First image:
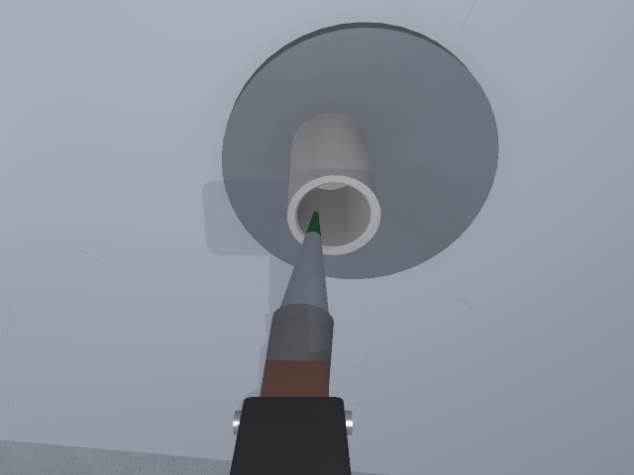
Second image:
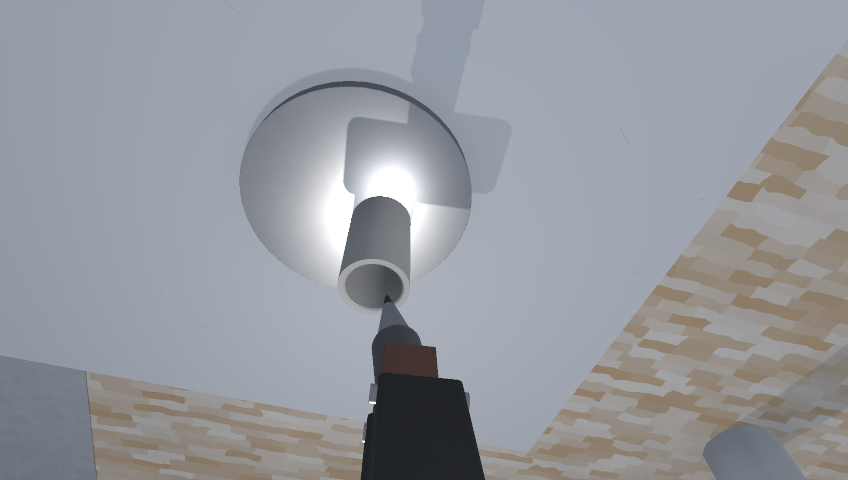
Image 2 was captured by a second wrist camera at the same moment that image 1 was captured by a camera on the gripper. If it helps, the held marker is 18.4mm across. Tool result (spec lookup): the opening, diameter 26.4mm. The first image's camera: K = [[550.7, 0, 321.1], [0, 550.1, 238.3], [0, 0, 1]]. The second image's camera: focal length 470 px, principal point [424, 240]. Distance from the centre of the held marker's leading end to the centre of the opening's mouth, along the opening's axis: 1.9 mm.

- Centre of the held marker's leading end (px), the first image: [315, 213]
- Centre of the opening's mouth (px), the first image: [334, 217]
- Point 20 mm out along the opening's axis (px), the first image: [336, 249]
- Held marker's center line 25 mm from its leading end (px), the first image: [309, 270]
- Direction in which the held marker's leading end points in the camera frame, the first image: [0.08, -0.76, 0.64]
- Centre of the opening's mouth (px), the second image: [373, 288]
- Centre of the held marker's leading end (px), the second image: [387, 296]
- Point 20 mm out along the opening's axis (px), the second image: [370, 318]
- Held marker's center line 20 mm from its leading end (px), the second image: [390, 317]
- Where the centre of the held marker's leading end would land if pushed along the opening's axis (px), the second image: [387, 294]
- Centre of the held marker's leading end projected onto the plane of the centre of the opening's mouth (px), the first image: [315, 210]
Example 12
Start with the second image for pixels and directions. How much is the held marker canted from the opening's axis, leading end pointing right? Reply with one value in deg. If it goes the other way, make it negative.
-6
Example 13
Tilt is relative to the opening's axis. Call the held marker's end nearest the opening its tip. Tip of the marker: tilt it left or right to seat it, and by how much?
Right by 6°
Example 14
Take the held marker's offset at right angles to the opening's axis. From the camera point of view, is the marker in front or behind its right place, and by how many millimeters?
Behind, 2.9 mm
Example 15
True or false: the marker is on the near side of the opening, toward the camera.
False
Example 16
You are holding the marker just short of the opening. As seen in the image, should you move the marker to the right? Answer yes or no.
No
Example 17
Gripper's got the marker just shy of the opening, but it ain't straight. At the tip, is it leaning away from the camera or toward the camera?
Away
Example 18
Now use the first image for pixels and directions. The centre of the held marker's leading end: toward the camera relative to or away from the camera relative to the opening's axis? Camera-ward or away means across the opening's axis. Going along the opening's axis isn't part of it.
Toward
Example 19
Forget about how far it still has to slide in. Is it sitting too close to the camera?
Yes
